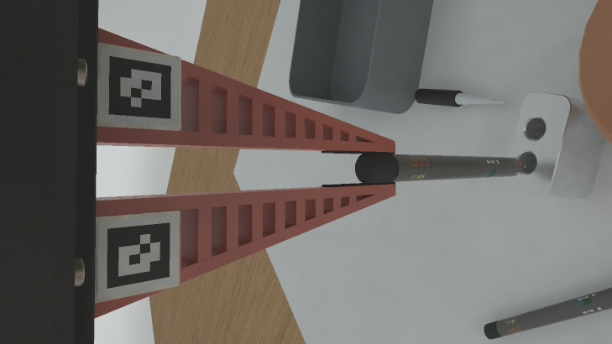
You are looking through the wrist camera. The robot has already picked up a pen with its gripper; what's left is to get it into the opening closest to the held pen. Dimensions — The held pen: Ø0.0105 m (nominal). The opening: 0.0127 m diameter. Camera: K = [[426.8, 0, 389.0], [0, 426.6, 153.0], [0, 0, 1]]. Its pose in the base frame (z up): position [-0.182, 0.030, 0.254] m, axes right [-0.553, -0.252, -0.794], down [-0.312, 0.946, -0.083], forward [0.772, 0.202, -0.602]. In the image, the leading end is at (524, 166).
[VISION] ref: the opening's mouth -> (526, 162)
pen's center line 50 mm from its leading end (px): (480, 167)
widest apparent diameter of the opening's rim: 22 px
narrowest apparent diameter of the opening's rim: 19 px
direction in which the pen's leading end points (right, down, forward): [0.67, 0.02, 0.74]
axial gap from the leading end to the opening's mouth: 0.3 mm
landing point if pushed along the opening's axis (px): (525, 166)
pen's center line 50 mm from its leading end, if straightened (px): (464, 160)

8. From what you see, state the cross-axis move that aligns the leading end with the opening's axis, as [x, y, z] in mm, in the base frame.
[0.2, -2.4, 0.0]

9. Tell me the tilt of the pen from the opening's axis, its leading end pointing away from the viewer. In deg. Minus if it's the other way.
+11

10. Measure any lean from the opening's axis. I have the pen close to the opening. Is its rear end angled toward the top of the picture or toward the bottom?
Bottom

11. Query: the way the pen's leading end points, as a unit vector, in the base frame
[0.20, 0.00, -0.98]

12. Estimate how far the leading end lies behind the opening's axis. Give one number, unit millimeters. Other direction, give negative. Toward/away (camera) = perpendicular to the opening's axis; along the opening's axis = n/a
+0.4

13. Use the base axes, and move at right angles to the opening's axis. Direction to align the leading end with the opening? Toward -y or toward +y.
-y
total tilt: 12°
